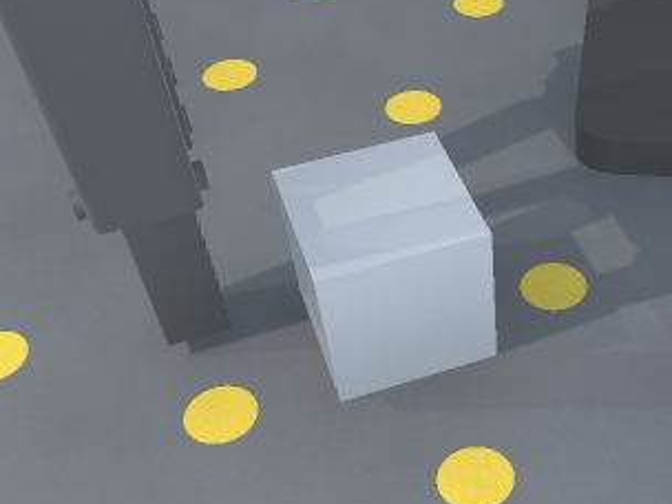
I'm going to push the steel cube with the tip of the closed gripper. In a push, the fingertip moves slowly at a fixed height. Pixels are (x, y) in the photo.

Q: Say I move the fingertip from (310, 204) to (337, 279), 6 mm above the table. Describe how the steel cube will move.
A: It slides, and turns counterclockwise by about 15° (seen from above).
